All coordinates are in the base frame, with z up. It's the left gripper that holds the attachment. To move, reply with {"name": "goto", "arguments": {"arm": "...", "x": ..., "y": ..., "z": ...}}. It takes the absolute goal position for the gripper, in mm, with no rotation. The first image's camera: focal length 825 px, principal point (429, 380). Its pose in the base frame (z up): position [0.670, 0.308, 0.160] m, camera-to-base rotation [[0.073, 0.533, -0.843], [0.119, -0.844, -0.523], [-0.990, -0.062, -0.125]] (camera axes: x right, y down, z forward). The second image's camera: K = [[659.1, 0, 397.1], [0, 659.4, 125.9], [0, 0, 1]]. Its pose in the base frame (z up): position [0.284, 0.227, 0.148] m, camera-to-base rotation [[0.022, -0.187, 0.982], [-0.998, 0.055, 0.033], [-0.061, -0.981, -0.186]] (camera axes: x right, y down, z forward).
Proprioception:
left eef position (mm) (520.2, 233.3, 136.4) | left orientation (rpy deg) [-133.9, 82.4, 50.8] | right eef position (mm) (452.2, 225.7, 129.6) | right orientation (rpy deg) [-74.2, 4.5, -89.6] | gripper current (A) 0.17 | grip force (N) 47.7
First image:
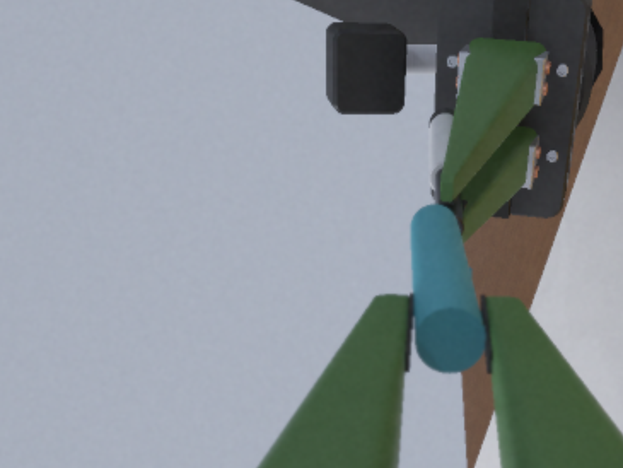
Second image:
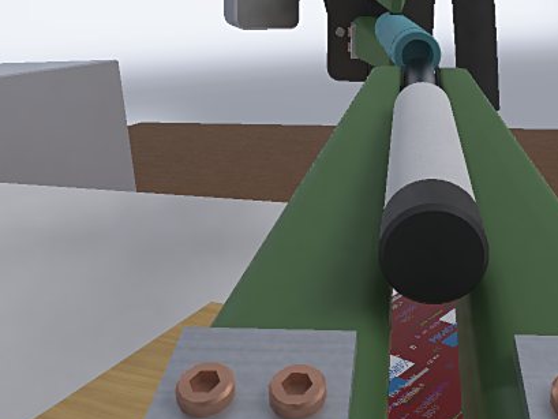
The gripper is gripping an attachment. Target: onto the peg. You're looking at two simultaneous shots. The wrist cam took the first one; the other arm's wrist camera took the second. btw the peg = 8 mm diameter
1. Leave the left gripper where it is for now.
{"name": "goto", "arguments": {"arm": "left", "x": 520.2, "y": 233.3, "z": 136.4}}
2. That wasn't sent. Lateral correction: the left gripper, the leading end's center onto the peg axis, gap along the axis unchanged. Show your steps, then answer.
Now at (520.2, 233.3, 136.4)
Move by (0.3, -0.2, -4.2)
x: 520.2 + 0.3 = 520.5
y: 233.3 - 0.2 = 233.1
z: 136.4 - 4.2 = 132.2
So: {"name": "goto", "arguments": {"arm": "left", "x": 520.5, "y": 233.1, "z": 132.2}}
